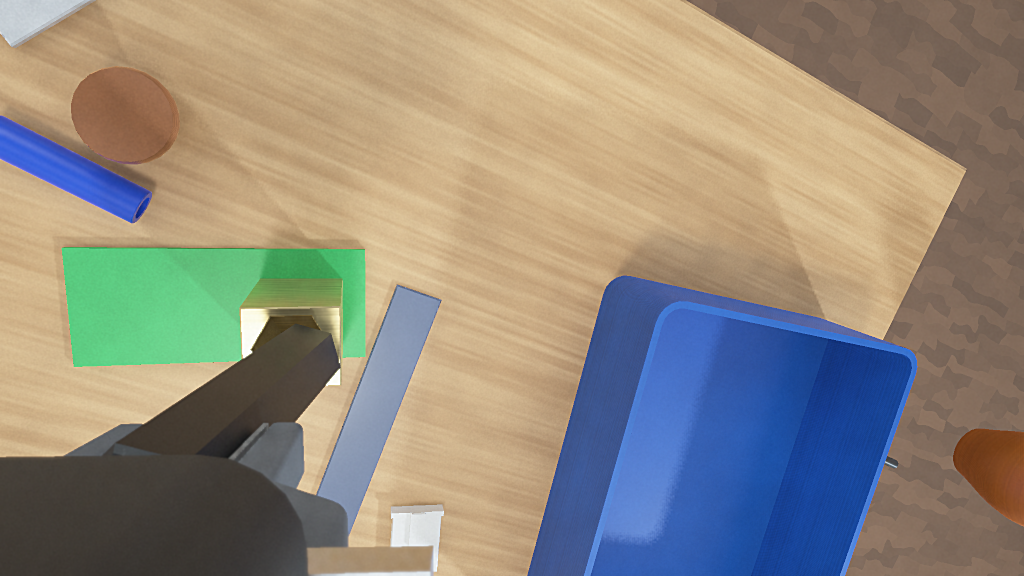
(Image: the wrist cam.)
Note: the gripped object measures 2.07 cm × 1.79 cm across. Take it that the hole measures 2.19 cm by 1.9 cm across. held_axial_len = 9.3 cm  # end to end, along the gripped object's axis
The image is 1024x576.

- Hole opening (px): (291,348)
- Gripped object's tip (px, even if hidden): (306,356)
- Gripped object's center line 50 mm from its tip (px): (243,413)
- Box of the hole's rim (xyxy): [253, 316, 328, 379]
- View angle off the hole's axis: 18°
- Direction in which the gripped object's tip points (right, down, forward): [-0.05, -0.13, 0.99]
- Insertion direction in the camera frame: [-0.24, -0.20, 0.95]
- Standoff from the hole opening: 2.0 mm
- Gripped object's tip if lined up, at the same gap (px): (291,350)
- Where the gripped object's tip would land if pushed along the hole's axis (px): (307,354)
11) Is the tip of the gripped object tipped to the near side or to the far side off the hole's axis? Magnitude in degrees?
Far side, 1°
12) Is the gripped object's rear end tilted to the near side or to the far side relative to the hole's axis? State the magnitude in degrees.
Near side, 1°
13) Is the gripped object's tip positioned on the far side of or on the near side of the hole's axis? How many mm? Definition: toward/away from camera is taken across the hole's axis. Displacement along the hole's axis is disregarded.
Far side, 1.1 mm
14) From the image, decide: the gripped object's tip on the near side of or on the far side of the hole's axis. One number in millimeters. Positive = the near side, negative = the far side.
-1.1
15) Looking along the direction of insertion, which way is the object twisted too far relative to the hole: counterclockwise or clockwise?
clockwise
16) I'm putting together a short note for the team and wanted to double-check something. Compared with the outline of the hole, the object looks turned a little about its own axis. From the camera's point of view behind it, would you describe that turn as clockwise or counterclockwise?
Clockwise
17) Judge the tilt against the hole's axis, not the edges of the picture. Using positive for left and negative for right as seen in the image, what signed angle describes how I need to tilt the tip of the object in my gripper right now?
12°
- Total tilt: 12°
